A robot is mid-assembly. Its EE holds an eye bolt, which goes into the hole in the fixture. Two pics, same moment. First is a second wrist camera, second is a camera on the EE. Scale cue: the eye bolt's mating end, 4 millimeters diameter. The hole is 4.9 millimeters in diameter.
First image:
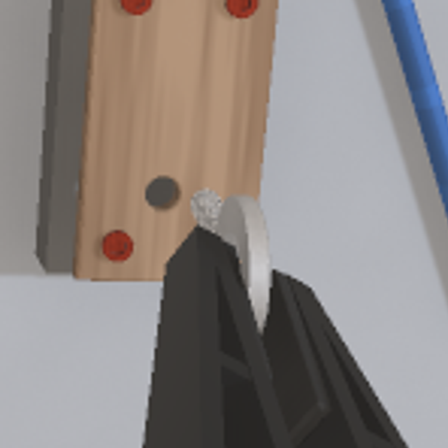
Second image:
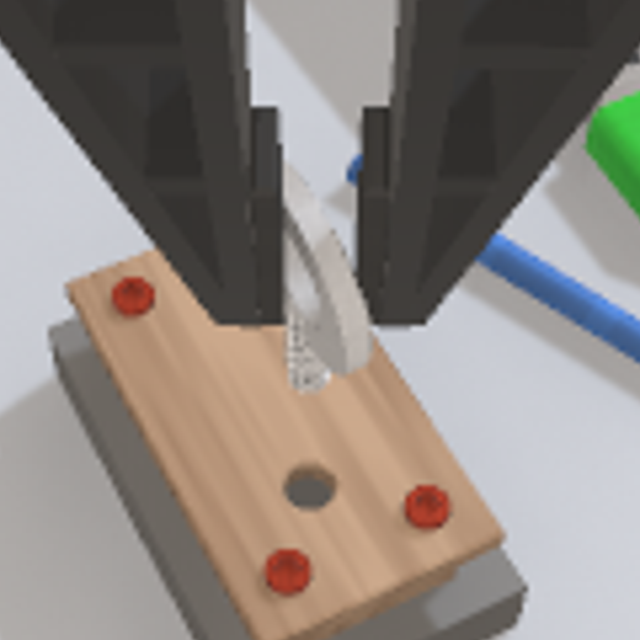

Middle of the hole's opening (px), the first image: (162, 194)
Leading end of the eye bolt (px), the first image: (204, 202)
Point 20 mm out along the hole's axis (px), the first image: (204, 238)
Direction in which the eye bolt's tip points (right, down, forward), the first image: [0.00, -0.33, 0.94]
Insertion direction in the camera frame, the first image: [-0.09, -0.21, 0.97]
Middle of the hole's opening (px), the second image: (308, 486)
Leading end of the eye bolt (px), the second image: (308, 373)
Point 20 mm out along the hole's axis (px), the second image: (310, 370)
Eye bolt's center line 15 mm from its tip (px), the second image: (307, 296)
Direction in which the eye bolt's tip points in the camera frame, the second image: [-0.03, 0.52, 0.85]
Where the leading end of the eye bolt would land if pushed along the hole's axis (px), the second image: (308, 455)
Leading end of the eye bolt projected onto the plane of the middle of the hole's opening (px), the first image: (175, 173)
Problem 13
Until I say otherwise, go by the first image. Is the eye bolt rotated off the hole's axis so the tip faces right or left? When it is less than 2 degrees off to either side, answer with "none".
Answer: Right
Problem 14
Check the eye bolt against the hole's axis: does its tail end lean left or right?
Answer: Left
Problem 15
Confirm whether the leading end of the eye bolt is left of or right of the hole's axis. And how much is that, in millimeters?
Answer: 2 mm right
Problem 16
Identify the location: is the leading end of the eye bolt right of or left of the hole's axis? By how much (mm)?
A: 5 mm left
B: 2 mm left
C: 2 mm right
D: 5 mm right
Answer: C
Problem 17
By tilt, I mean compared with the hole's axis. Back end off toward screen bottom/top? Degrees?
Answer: Toward screen bottom, 7°
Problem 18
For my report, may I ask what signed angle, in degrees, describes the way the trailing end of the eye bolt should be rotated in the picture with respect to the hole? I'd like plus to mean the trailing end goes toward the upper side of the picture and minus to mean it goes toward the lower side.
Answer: +7°
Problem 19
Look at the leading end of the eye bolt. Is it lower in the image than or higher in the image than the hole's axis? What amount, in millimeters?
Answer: 3 mm higher
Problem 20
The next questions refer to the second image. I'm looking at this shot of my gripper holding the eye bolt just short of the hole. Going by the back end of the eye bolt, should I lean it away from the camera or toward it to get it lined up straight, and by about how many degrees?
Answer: Away from the camera, 9°
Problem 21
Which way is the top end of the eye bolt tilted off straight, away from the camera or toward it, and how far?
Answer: Toward the camera, 9 degrees
